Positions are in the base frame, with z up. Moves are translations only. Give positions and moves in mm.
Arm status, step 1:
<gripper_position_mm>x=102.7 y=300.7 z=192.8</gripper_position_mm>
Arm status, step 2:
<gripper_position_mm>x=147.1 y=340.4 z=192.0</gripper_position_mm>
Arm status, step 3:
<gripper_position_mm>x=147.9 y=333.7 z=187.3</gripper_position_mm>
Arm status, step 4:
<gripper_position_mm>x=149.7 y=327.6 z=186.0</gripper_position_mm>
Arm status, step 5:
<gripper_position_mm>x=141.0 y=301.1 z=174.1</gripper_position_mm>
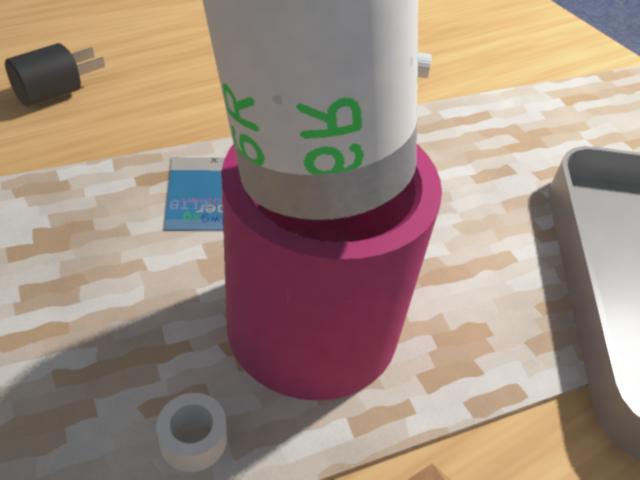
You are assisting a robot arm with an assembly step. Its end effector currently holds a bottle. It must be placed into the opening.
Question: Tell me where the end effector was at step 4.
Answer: x=149.7 y=327.6 z=186.0
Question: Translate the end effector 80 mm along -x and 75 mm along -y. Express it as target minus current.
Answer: x=-80.0 y=-75.0 z=0.0
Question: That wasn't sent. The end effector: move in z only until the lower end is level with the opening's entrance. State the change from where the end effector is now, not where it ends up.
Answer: x=0.0 y=0.0 z=-13.5
